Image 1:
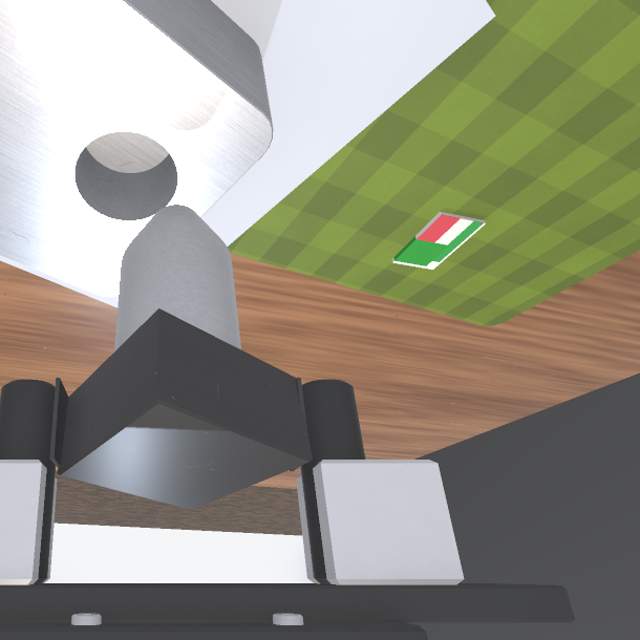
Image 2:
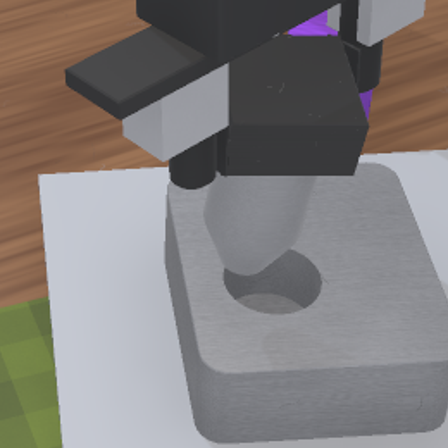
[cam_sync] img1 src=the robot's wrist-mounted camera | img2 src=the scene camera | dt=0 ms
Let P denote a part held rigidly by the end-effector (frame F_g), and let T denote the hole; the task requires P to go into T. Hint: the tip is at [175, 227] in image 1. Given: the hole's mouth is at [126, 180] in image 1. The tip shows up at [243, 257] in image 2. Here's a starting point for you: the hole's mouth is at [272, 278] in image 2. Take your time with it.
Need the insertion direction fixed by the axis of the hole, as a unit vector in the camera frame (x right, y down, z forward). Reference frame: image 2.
[0.06, 0.77, 0.64]
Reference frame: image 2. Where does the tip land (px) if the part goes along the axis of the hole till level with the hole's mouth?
[239, 299]
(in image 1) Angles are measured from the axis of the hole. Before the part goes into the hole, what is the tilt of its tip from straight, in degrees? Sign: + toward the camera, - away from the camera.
-7°
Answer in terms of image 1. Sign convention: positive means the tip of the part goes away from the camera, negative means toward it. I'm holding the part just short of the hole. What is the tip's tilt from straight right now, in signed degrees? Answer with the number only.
7
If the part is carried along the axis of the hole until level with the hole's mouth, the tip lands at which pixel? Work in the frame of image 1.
[174, 180]
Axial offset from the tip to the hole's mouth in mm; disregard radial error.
19.8 mm
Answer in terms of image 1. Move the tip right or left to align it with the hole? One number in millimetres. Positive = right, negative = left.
-15.3
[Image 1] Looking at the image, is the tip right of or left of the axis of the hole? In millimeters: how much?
Right, 15.3 mm
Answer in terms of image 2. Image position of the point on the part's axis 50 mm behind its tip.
[270, 148]
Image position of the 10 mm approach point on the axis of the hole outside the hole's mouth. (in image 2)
[274, 257]
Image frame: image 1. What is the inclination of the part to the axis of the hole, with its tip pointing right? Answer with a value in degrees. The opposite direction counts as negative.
1
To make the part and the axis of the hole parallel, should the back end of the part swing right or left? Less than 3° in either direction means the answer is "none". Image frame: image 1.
none
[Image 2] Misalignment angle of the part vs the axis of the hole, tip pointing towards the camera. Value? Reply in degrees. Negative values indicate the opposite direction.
-4
